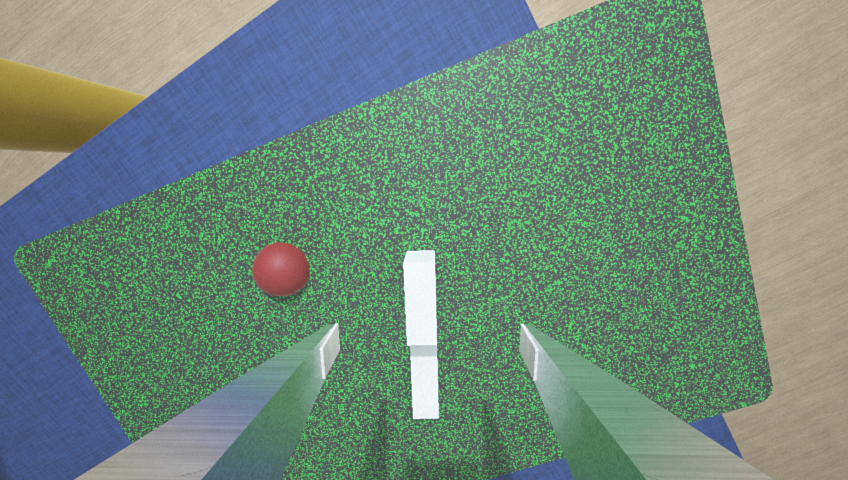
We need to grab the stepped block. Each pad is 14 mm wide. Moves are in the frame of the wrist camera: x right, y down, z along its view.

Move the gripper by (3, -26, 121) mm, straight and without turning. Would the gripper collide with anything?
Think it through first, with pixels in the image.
Path of the gripper's tip: (428, 337) to (430, 263)
Height above the table: 147 mm to 23 mm
Nothing is in the way.
Answer: No.

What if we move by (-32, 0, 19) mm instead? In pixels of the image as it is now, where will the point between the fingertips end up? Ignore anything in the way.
(367, 326)

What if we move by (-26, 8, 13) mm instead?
(377, 344)
